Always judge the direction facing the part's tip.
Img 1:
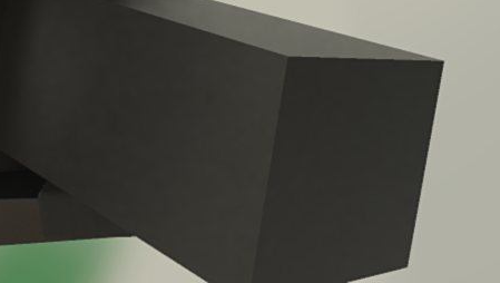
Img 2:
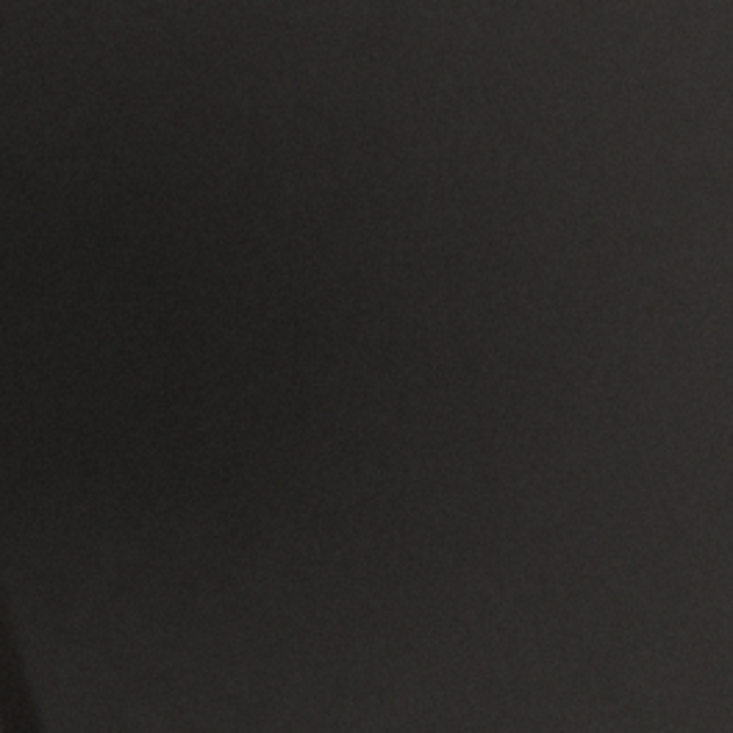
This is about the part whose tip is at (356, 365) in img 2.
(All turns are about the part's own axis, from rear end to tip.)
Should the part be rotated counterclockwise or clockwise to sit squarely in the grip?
counterclockwise
